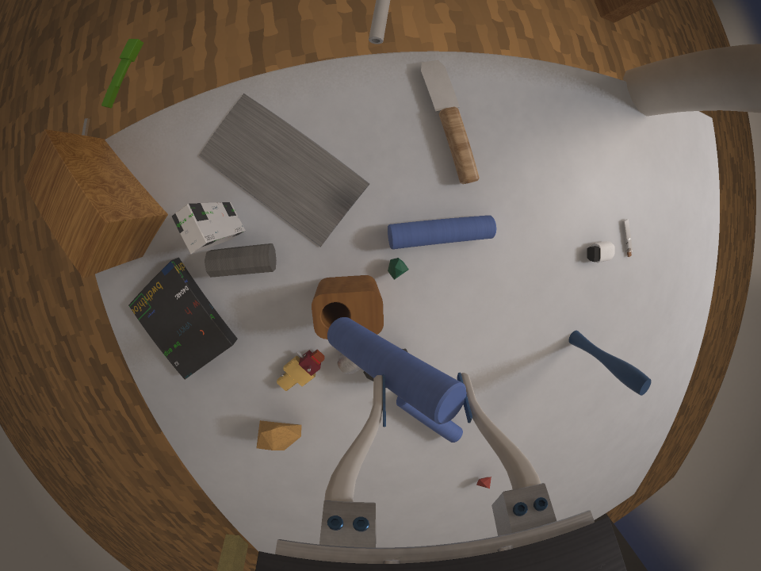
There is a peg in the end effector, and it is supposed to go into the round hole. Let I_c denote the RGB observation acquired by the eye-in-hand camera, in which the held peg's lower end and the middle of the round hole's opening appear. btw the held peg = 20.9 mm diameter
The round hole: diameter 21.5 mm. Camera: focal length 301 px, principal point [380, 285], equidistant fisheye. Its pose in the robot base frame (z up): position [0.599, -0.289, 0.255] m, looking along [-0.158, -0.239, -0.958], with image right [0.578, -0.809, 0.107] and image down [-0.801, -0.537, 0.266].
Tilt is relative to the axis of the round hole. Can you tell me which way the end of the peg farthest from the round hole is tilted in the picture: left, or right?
Right
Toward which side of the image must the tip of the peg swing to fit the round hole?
Right
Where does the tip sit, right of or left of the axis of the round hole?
Right
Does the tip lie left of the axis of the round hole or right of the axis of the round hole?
Right
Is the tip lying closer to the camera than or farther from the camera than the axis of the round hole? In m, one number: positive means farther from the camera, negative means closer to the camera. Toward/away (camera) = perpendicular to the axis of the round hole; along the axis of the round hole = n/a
-0.0008
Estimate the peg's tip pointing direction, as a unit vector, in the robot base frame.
[-0.28, 0.44, -0.85]
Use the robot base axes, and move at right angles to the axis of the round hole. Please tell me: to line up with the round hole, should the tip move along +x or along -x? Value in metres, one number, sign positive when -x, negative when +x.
0.0028
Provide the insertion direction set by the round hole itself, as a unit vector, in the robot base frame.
[0.00, 0.00, -1.00]
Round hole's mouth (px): [335, 316]
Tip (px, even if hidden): [340, 332]
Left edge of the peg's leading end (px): [328, 334]
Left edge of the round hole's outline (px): [321, 315]
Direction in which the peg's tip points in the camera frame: [-0.61, -0.23, 0.76]
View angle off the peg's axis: 38°
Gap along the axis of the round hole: 0.0288 m
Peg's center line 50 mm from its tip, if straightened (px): [339, 373]
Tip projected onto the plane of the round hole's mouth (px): [341, 315]
